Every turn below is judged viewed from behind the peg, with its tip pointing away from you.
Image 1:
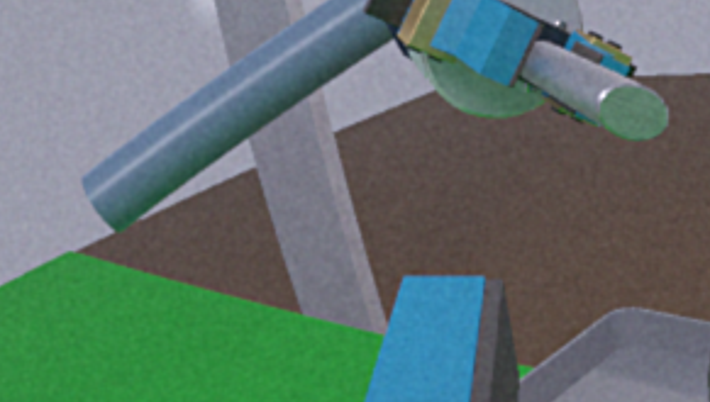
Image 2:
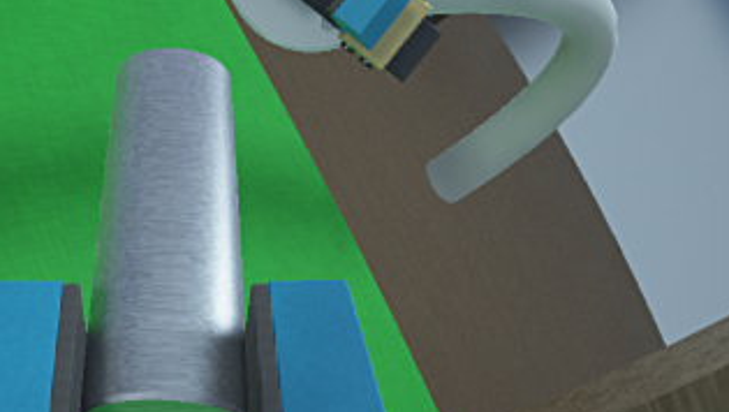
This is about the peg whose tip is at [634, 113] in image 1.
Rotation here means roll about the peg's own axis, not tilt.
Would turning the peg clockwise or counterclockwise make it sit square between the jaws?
Counterclockwise
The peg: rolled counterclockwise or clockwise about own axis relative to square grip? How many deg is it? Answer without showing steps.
4° clockwise
